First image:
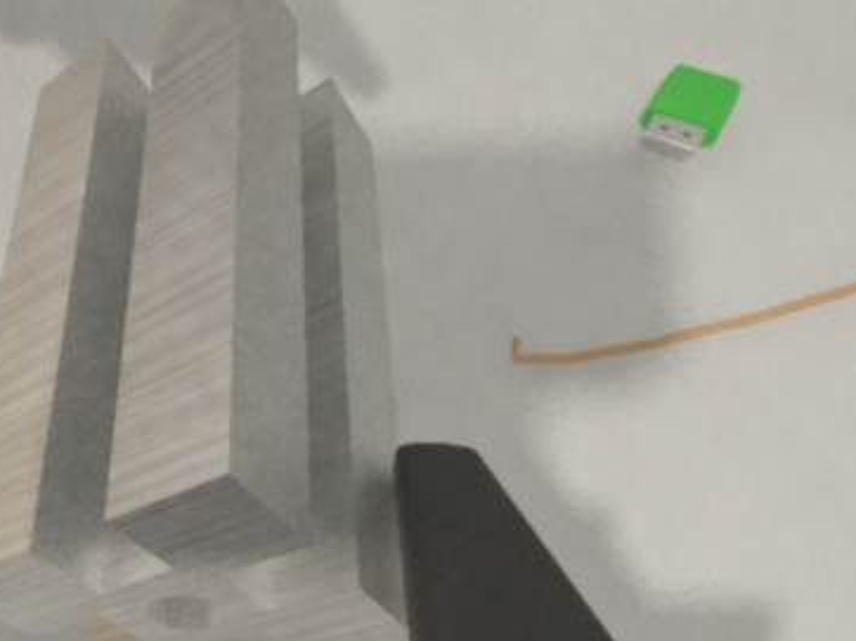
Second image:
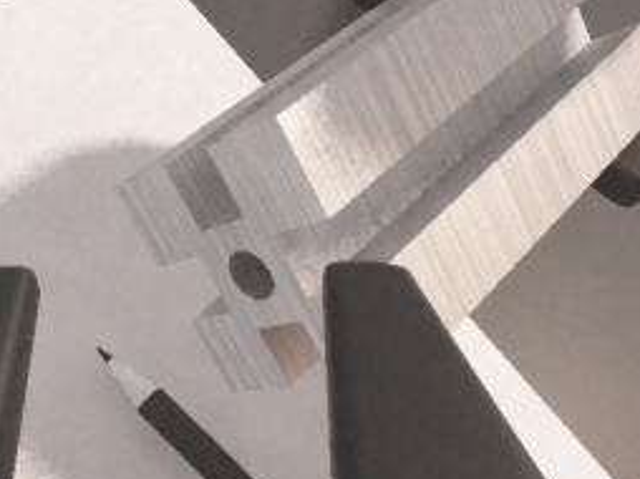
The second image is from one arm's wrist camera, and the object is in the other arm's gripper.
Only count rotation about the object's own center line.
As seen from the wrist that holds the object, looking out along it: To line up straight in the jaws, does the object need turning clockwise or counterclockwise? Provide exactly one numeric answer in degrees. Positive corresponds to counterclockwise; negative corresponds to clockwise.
-32
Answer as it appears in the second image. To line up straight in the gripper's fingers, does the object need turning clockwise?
no
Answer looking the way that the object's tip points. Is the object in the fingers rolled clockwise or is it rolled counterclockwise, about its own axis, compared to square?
counterclockwise
